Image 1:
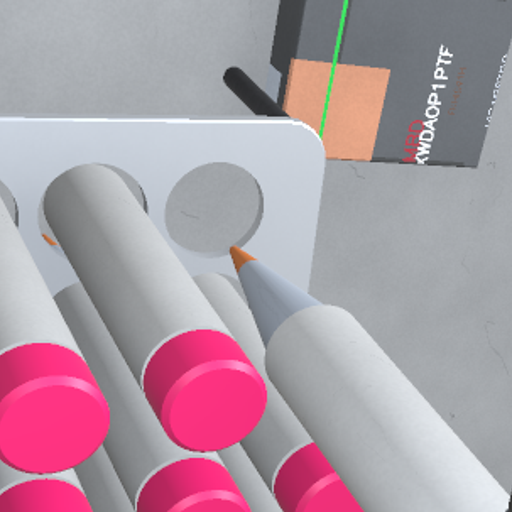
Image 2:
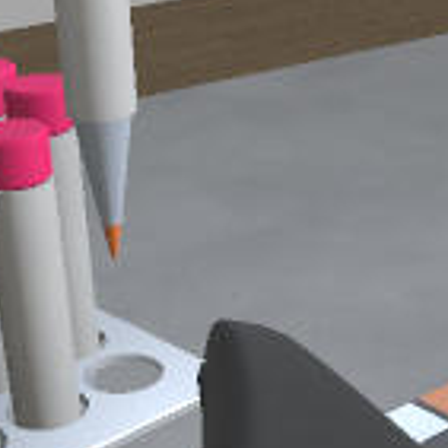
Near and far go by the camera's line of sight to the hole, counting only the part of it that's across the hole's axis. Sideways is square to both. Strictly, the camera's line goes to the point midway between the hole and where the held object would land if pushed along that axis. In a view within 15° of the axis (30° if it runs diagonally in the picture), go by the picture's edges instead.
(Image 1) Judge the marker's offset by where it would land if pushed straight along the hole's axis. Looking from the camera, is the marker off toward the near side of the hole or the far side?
Near side
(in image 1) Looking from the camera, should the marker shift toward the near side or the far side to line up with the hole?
Far side
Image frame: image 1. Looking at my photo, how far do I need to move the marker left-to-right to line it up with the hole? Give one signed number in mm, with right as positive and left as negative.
+1.9 mm
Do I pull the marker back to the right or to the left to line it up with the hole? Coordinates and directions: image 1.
right
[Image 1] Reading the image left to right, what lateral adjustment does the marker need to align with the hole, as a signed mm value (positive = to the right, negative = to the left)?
+1.9 mm
